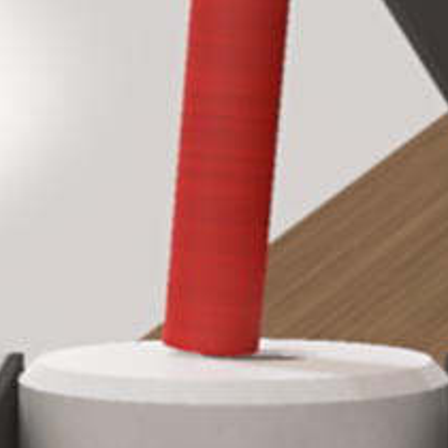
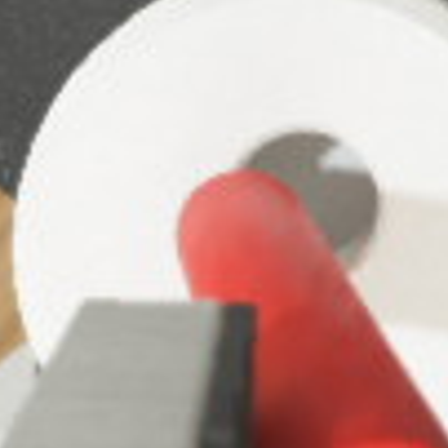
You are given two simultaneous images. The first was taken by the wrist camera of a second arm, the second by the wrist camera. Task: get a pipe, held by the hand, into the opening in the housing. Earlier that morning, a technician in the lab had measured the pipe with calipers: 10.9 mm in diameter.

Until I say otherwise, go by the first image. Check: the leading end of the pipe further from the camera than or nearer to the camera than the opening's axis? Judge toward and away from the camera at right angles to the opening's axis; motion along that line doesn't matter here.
further
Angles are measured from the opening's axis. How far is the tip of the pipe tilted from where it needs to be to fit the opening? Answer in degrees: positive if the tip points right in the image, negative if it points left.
-5.0°
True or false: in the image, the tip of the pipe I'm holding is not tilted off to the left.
False
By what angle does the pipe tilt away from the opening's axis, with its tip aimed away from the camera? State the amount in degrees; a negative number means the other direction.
3.9
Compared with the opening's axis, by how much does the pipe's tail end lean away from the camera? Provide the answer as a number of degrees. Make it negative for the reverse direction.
-3.9
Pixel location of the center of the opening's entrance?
(261, 354)
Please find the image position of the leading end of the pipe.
(210, 346)
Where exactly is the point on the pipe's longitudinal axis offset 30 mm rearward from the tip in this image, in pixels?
(233, 77)
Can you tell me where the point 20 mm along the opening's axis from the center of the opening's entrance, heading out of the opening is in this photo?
(261, 174)
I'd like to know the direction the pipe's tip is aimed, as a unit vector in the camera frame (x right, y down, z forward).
[-0.09, 0.99, 0.12]
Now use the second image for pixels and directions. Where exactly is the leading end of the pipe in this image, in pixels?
(241, 235)
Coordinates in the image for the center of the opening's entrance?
(305, 205)
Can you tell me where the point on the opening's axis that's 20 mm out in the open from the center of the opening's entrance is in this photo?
(299, 239)
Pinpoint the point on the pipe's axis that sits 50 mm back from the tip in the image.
(291, 343)
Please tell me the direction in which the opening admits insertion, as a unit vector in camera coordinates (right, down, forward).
[-0.03, -0.09, 1.00]
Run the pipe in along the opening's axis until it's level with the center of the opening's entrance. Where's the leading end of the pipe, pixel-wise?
(241, 234)
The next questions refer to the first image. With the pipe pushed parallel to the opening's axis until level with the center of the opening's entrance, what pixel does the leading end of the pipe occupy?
(210, 353)
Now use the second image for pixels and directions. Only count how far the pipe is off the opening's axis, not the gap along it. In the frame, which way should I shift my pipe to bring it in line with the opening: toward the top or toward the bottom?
top
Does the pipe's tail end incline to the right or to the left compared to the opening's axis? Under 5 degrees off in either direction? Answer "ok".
right
